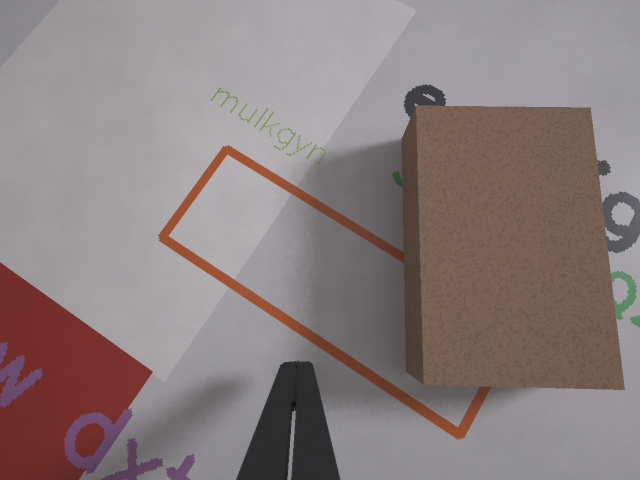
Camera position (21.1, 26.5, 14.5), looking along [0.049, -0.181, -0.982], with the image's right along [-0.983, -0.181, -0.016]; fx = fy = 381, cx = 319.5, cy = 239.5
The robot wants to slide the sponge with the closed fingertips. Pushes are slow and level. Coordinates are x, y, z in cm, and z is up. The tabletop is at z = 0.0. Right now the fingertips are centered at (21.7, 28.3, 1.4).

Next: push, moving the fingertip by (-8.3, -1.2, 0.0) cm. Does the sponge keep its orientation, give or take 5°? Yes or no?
No

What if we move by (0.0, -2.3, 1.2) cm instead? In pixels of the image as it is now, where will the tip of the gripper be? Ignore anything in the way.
(308, 294)

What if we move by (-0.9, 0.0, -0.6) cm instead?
(323, 367)
